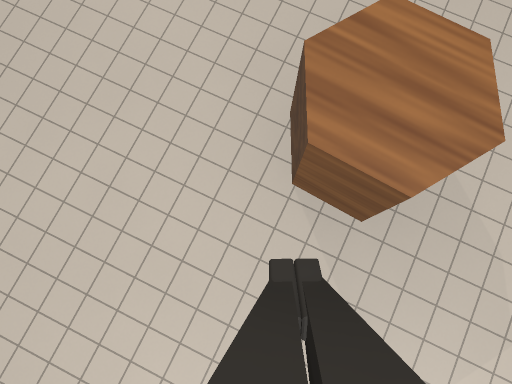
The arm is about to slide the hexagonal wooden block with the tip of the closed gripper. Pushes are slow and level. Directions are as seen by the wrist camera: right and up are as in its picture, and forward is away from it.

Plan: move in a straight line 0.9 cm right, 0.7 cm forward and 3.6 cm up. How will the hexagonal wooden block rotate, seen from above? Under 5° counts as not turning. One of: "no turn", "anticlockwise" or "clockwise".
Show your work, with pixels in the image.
The push goes from (293, 268) to (319, 147).
In the image, it goes mostly up.
The center of mass is at (374, 123). Projected to the push's height, it's at (364, 136).
The push's line passes left of the center of mass.
Pushing up, left of the center of mass, turns it clockwise.
Answer: clockwise

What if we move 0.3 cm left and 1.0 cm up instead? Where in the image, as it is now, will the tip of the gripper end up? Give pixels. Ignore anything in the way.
(283, 232)
